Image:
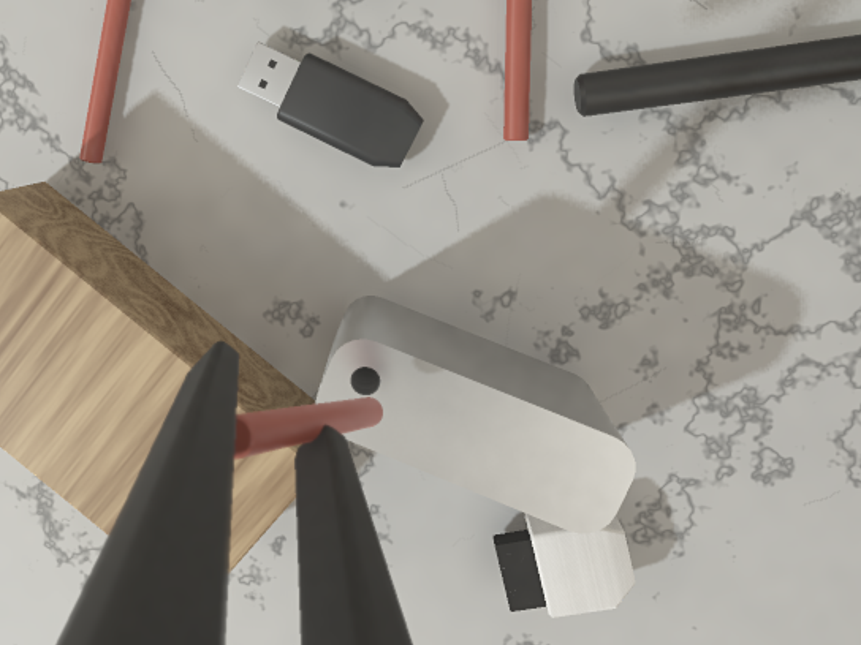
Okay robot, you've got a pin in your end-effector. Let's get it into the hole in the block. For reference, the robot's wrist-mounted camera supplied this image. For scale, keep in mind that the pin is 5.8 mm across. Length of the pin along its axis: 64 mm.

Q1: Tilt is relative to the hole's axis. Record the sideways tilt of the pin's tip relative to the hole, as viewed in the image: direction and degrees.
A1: Right, 15.9°

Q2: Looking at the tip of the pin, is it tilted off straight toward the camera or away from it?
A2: Away

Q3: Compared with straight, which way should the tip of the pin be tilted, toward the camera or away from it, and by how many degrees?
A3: Toward the camera, 13.9°

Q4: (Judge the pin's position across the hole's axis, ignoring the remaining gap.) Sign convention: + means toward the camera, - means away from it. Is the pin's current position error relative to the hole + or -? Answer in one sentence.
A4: The error is -.

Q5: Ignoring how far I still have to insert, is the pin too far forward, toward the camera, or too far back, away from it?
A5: It's too far back.

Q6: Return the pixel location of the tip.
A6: (369, 411)

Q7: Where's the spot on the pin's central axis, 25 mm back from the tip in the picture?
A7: (328, 419)

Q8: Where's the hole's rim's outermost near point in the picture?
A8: (367, 366)

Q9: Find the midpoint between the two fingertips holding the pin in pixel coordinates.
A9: (267, 404)

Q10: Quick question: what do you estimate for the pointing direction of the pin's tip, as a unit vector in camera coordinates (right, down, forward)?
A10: [0.39, 0.12, 0.92]

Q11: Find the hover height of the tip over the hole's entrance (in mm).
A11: 11.6

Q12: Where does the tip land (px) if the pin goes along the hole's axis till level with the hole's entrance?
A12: (371, 393)
